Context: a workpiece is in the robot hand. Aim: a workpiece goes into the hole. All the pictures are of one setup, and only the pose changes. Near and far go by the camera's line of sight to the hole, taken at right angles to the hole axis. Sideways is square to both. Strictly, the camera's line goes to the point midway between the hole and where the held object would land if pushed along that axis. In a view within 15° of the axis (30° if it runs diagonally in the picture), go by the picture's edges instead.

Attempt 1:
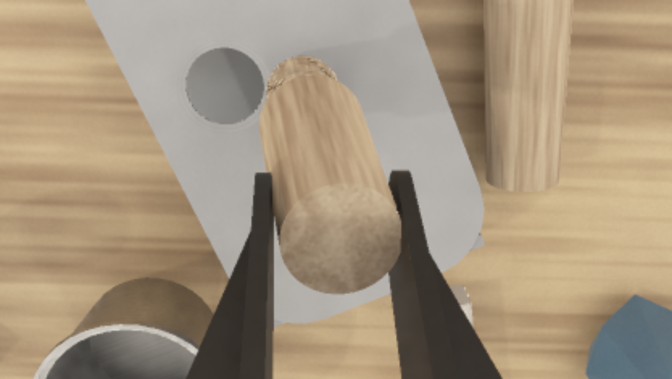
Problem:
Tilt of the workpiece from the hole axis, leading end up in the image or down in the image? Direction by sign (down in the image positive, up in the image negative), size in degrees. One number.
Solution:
-4
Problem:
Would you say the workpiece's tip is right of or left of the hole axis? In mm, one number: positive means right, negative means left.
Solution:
17
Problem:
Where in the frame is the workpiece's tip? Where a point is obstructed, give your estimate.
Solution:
[302, 90]

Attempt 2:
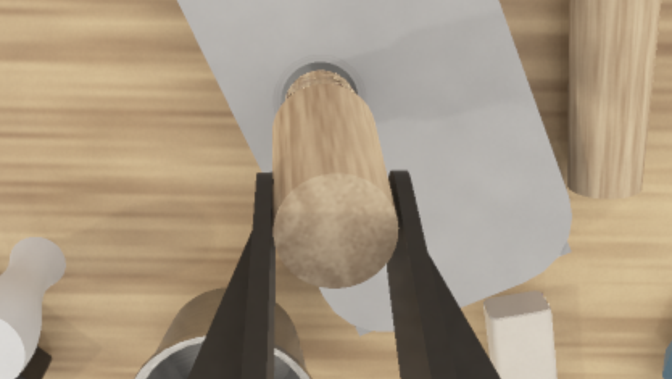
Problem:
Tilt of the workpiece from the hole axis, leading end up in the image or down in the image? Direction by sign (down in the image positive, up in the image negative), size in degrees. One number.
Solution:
0
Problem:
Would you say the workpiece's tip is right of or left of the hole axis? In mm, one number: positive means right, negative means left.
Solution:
0
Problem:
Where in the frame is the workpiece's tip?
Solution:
[320, 104]

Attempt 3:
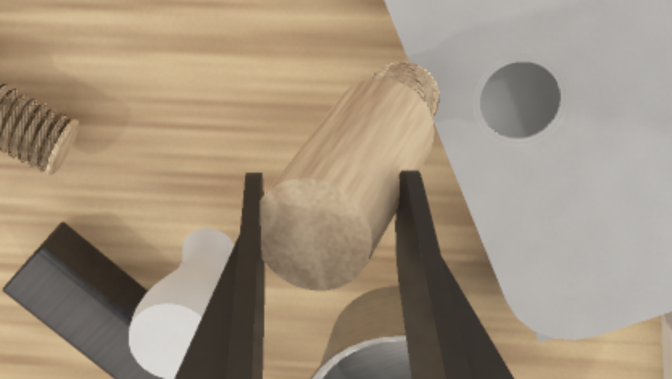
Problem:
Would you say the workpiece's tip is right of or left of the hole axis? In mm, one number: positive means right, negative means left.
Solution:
-23
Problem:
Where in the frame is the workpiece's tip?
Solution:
[403, 96]

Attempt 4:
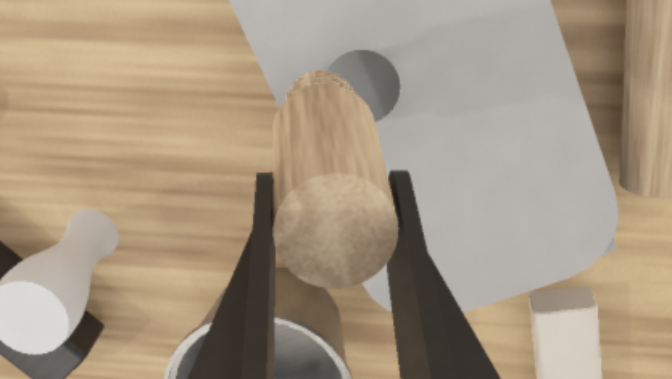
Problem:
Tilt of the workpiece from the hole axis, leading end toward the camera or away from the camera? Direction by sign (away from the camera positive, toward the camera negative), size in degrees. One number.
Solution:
3
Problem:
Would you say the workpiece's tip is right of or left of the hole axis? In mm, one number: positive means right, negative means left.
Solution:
-8
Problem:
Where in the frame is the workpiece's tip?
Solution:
[320, 104]

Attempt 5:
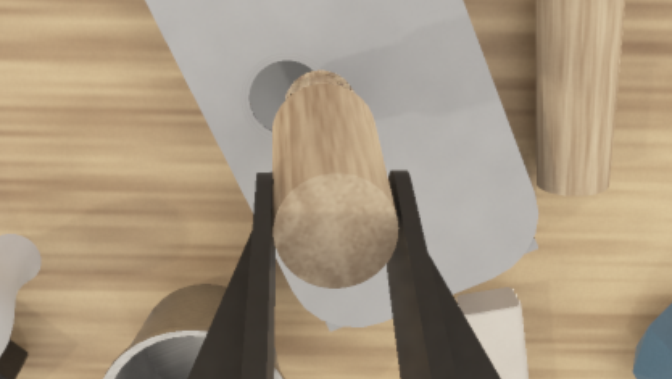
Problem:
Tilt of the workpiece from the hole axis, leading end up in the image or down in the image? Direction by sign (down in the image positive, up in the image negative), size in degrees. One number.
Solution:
0
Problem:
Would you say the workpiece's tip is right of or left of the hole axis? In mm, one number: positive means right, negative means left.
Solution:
7
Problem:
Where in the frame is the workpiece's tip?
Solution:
[320, 104]

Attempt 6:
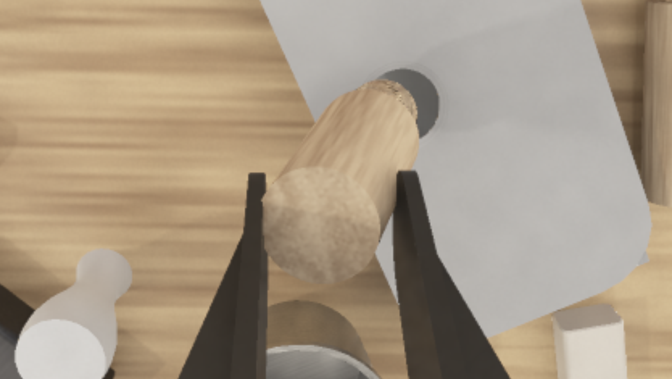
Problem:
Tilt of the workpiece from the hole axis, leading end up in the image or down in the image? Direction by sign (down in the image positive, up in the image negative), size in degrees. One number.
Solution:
0
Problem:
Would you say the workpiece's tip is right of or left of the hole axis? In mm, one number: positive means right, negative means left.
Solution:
-5
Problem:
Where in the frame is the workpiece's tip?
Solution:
[381, 114]

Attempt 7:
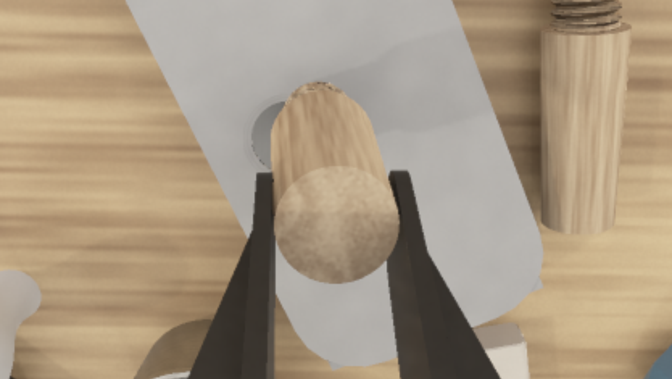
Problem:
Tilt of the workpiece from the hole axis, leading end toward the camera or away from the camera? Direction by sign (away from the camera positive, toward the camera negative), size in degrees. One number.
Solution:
2
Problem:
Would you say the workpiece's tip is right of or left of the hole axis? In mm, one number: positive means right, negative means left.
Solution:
6
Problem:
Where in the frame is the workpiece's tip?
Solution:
[317, 116]

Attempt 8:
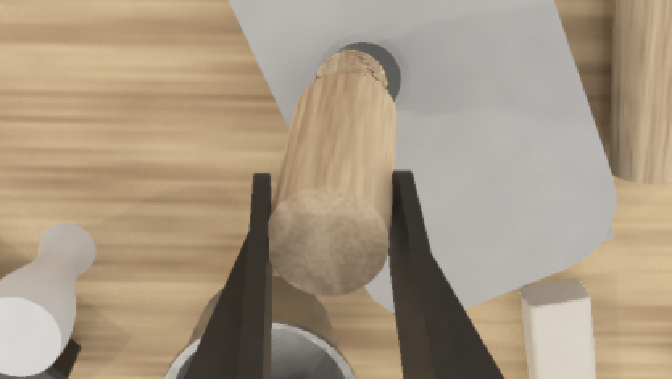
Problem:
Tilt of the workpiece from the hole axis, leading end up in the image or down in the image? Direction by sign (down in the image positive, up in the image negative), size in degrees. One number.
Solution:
-5
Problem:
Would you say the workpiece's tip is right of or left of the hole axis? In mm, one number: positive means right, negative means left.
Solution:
-2
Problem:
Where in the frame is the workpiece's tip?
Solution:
[351, 84]
